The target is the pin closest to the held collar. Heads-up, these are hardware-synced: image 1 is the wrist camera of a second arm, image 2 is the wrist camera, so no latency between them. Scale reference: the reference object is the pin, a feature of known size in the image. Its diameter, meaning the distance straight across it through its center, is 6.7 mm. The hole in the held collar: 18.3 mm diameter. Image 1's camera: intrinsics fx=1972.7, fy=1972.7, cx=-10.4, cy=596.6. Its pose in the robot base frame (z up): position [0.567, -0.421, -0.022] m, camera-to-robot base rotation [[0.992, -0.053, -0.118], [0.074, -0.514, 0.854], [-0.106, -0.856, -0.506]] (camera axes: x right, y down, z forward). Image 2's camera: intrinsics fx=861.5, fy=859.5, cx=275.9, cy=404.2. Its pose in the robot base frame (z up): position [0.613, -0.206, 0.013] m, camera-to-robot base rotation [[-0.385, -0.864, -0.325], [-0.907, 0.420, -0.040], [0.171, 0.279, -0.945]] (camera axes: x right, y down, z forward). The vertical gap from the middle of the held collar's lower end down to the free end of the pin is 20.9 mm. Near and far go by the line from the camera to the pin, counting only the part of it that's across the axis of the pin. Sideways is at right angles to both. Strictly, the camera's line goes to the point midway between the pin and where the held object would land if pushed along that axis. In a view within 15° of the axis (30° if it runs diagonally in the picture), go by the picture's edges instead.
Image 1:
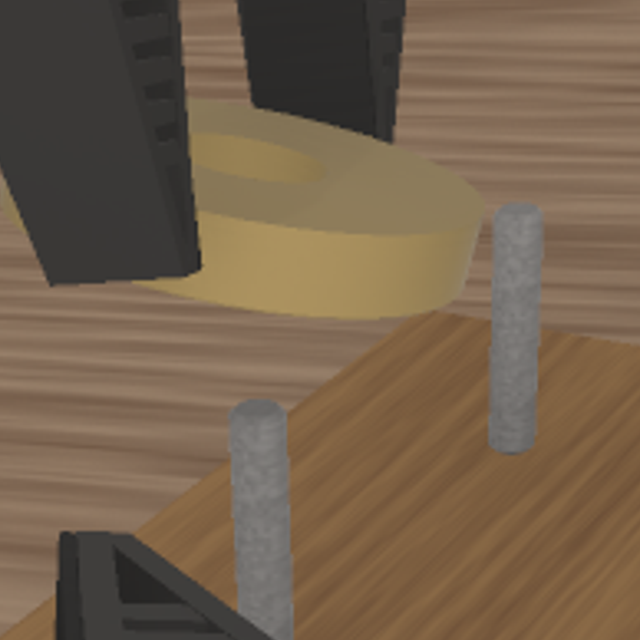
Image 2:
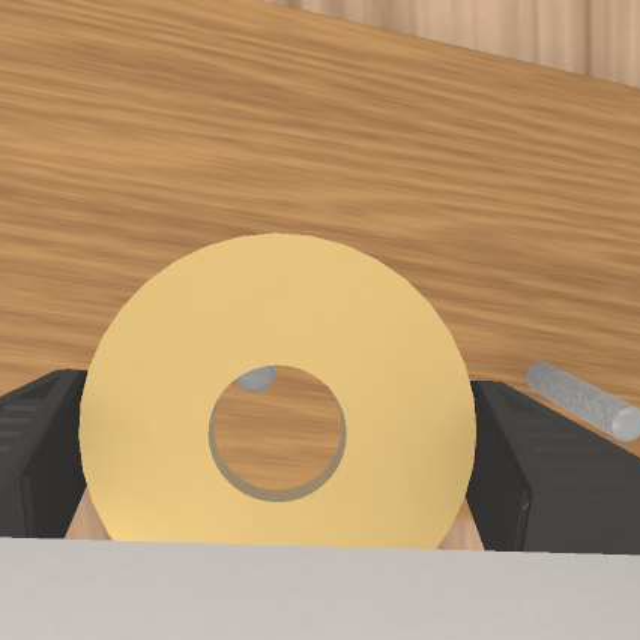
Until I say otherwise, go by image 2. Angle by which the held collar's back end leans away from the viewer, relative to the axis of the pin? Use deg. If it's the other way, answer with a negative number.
-15

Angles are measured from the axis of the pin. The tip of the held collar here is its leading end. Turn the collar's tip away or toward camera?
toward

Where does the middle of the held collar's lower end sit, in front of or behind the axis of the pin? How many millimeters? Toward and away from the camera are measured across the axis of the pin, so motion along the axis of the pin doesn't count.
2.1 mm behind
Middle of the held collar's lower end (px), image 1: (230, 236)
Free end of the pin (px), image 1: (257, 407)
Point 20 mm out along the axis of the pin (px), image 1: (250, 245)
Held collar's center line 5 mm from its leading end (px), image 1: (239, 192)
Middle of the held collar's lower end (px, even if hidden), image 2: (277, 426)
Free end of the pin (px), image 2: (255, 374)
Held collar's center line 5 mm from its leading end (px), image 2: (277, 430)
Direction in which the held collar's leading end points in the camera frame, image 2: [0.00, -0.09, 1.00]
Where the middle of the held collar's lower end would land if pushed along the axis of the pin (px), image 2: (255, 388)
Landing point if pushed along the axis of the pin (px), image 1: (238, 405)
